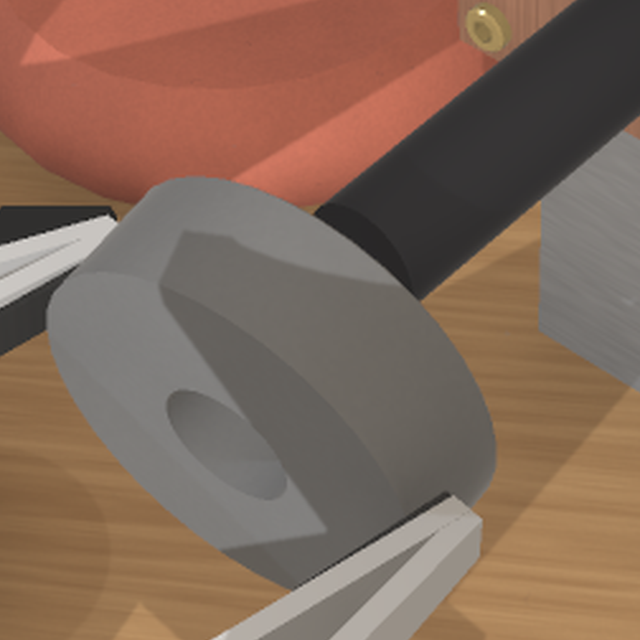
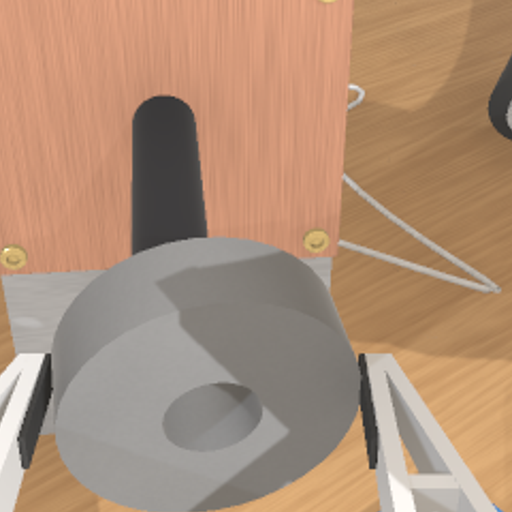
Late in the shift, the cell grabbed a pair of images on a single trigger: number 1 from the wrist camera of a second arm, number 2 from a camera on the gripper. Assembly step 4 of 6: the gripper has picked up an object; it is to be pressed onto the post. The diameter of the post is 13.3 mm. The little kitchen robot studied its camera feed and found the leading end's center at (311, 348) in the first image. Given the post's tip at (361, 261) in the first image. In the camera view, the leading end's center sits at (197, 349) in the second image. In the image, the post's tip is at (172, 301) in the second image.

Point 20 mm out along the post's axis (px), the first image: (217, 380)
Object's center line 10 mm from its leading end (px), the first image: (248, 420)
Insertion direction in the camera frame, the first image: [0.70, -0.60, 0.40]
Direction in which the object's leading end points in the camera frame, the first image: [0.61, -0.70, 0.37]
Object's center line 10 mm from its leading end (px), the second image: (209, 399)
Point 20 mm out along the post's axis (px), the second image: (177, 388)
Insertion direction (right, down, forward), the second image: [-0.10, -0.57, 0.82]
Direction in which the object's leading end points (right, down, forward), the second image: [-0.21, -0.63, 0.75]
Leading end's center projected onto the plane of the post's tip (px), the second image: (194, 305)
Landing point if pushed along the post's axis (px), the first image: (387, 284)
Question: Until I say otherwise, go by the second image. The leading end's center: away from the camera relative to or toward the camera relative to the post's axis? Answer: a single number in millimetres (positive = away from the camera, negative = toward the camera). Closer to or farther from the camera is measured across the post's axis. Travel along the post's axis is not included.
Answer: +1.0
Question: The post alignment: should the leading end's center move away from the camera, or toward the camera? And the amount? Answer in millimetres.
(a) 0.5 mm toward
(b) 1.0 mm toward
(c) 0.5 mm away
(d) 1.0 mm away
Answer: b
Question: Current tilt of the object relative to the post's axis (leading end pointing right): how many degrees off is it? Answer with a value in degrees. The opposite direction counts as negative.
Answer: -6.0
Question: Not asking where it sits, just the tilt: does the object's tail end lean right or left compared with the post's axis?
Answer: Right
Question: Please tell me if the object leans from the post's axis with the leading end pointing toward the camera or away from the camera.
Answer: Toward
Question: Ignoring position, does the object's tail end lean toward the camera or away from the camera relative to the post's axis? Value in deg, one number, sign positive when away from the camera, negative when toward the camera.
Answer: +5.2
